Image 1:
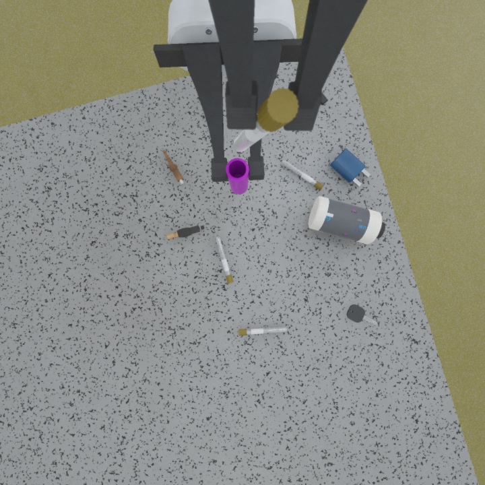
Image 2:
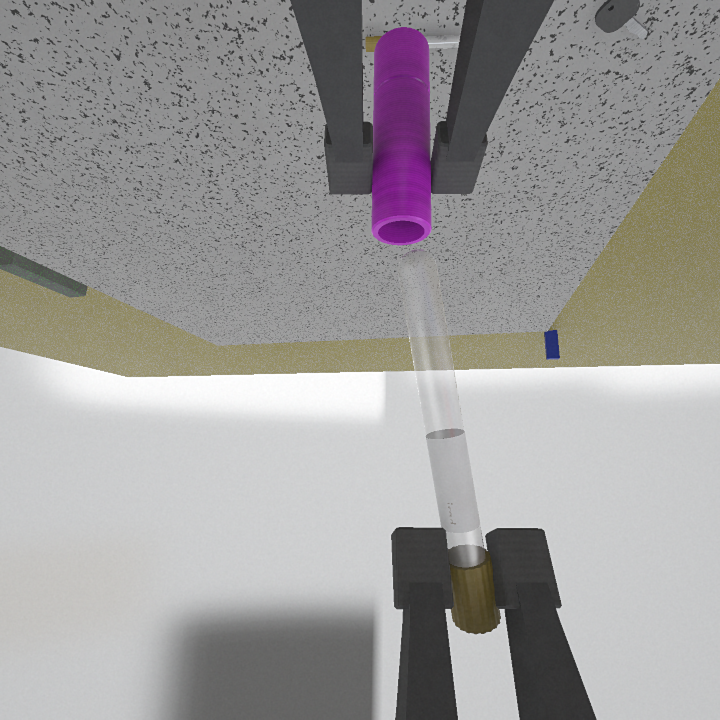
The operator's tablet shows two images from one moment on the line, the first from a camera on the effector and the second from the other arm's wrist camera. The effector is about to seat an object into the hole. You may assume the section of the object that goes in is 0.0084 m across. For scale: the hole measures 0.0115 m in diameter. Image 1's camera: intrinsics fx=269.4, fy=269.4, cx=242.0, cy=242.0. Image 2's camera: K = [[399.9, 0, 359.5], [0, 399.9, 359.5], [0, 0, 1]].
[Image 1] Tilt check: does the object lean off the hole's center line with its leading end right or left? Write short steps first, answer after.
Leading end at (239, 145)
50 mm back along its center line: (258, 127)
If it were straight, that would be at (236, 103)
The difference has a component of 20.7 px right
At about 2.34 px/mm, that's 20.7 / 2.34 = 8.8 mm
Its back end leans asin(8.8 / 50) = 10° that way, so its leading end points left
Final answer: left

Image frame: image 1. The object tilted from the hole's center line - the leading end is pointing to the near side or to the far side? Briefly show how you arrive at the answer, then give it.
Leading end at (239, 145)
50 mm back along its center line: (258, 127)
If it were straight, that would be at (236, 103)
The difference has a component of 23.7 px to the near side
At about 2.34 px/mm, that's 23.7 / 2.34 = 10.1 mm
Its back end leans asin(10.1 / 50) = 12° that way, so its leading end points to the far side
Final answer: far side

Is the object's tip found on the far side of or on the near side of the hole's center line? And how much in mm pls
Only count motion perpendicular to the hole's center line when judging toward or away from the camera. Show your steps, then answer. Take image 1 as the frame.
Image 1: leading end at (239, 145), hole at (237, 169)
Image 2: leading end at (414, 250), hole at (401, 232)
Let g be the gap along the axis, d the offset away from image 1's camera, and s the offset to the right in image 1
s ≈ 2.3 mm
In image 1 it looks 13.7 mm out along the axis: 0.26 g + 0.97 d - 0.02 s = 13.7
In image 2 it looks 3.8 mm out along the axis: 0.89 g - 0.46 d + 0.02 s = 3.8
Solving: g = 10.1 mm, d = 11.5 mm
Final answer: 11.5 mm to the far side

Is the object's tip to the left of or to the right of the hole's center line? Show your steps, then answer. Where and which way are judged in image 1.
Leading end at (239, 145), hole at (237, 169)
Gap along the axis ≈ 10.2 mm
Pushed straight in, it lands at (239, 151)
Its miss has a component of 3.6 px right
Scale that way ≈ 1.54 px/mm
Offset = 3.6 / 1.54 = 2.3 mm
Final answer: right
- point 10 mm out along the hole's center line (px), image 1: (236, 164)
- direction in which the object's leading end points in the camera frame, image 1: [-0.18, -0.19, 0.96]
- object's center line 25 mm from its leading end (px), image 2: (433, 364)
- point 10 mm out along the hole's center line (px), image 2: (401, 270)
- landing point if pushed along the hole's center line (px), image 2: (413, 207)

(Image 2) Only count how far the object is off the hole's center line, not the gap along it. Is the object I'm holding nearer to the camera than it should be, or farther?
It's nearer than it should be.

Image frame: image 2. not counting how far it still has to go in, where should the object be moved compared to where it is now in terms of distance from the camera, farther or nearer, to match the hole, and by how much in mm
farther, 11.3 mm
